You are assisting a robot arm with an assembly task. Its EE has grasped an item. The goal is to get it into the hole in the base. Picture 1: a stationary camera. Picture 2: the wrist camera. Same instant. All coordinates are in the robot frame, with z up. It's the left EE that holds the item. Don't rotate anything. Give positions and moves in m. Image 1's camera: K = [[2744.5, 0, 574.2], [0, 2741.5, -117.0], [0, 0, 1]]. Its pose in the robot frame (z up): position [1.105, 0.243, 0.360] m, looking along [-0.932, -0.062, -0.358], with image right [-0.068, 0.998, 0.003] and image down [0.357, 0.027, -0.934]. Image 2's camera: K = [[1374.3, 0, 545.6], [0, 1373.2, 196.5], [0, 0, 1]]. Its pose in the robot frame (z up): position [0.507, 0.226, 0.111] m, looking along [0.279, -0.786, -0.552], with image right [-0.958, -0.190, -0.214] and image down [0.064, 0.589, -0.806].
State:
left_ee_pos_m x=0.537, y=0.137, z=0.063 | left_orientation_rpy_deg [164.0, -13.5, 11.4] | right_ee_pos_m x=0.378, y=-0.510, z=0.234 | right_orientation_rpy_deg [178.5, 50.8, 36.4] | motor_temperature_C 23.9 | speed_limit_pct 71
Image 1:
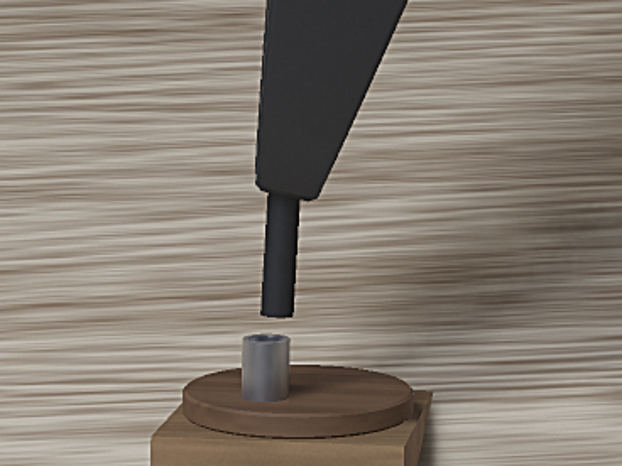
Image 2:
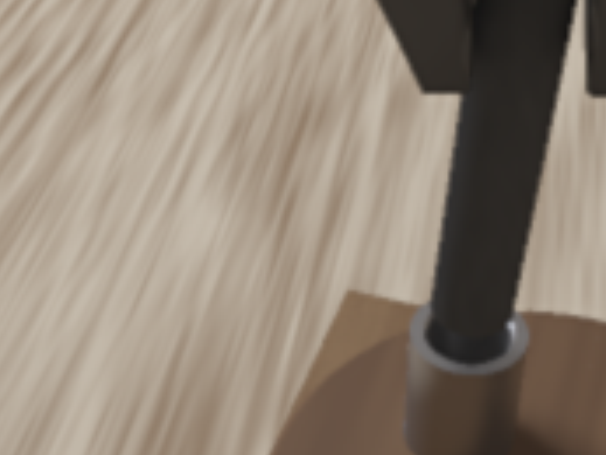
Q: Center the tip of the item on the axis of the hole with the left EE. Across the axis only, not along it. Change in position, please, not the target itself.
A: x=0.000, y=-0.002, z=0.000
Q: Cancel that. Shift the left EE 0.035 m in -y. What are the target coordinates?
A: x=0.537, y=0.102, z=0.063
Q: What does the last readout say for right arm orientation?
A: [178.5, 50.8, 36.4]
